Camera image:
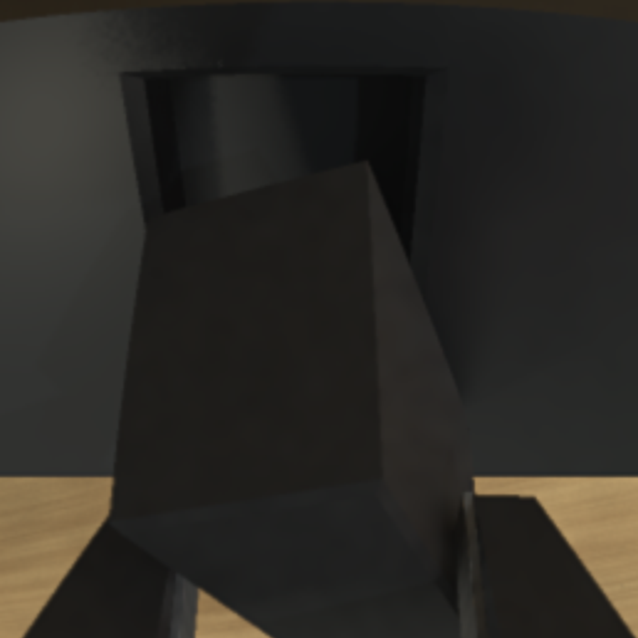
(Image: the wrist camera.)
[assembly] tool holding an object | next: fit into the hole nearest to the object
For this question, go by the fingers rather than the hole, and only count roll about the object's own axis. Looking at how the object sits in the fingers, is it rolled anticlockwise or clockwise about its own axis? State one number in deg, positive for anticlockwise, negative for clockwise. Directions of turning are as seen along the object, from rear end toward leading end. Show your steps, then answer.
Across its leading end, its midline runs from [250, 344] to [421, 309]
Square in the fingers, that would run from [244, 328] to [423, 326]
So it's rolled about 18° anticlockwise
Answer: 18

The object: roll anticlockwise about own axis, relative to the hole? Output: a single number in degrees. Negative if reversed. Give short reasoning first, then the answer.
Across its leading end, its midline runs from [250, 344] to [421, 309]
Matched to the hole, that would run from [244, 328] to [423, 327]
So it's rolled about 19° anticlockwise
Answer: 19

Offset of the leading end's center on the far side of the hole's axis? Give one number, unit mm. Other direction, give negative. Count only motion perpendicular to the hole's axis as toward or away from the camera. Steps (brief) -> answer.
Leading end at [333, 327], hole at [290, 289]
Gap along the axis ≈ 4.5 mm
Pushed straight in, it lands at [333, 302]
Its miss has a component of 12.2 px further from the camera
Scale that way ≈ 5.91 px/mm
Offset = 12.2 / 5.91 = 2.1 mm
Answer: 2.1

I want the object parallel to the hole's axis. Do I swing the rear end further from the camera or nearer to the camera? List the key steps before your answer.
Leading end at [333, 327]
30 mm back along its center line: [338, 559]
If it were straight, that would be at [334, 538]
The difference has a component of 24.0 px further from the camera
At about 4.99 px/mm, that's 24.0 / 4.99 = 4.8 mm
Its rear end leans asin(4.8 / 30) = 9° that way, so its leading end points nearer to the camera
Answer: Nearer

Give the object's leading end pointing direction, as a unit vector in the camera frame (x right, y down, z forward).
[-0.02, -0.90, 0.44]

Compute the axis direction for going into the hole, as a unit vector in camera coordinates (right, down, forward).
[-0.01, -0.81, 0.58]
